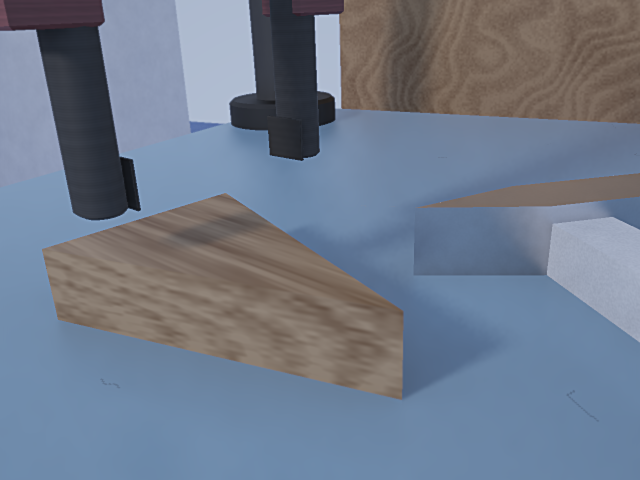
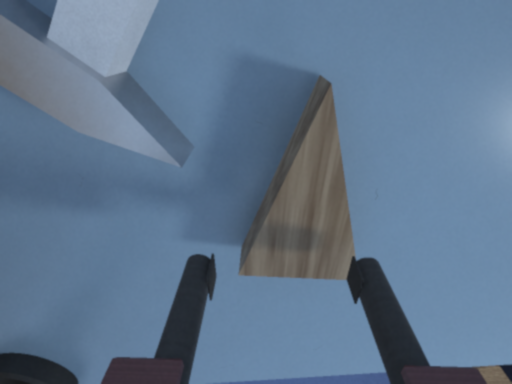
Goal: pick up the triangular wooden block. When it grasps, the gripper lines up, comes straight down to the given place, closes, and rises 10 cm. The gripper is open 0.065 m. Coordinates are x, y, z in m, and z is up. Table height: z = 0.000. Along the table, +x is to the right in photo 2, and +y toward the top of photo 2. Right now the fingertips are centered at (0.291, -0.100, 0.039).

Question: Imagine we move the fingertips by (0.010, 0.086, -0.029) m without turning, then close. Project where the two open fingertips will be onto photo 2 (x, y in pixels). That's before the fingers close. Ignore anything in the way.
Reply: (233, 66) and (392, 66)

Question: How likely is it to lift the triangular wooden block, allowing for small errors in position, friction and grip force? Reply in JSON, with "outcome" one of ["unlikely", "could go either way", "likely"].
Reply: {"outcome": "likely"}
